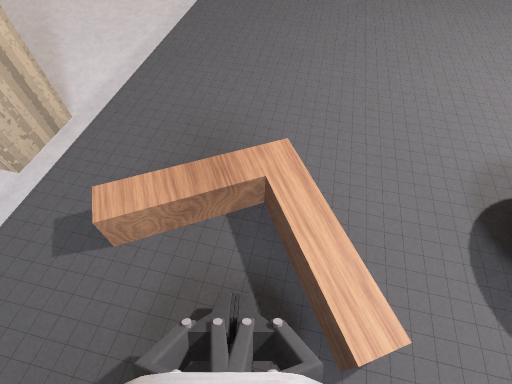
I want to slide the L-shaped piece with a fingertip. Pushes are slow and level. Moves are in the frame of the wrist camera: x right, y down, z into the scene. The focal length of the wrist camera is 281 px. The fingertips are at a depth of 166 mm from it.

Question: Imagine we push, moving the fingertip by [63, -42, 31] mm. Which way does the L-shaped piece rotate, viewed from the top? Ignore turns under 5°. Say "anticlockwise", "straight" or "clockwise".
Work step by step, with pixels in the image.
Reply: The push goes from [235, 305] to [329, 227].
In the image, it goes mostly right.
The center of mass is at [253, 217]. Projected to the push's height, it's at [253, 223].
The push's line passes below the center of mass.
Pushing right, below the center of mass, turns it counterclockwise.
Answer: anticlockwise

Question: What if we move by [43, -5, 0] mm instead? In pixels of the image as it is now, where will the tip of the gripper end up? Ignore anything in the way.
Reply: [309, 296]

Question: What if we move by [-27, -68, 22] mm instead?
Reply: [198, 190]
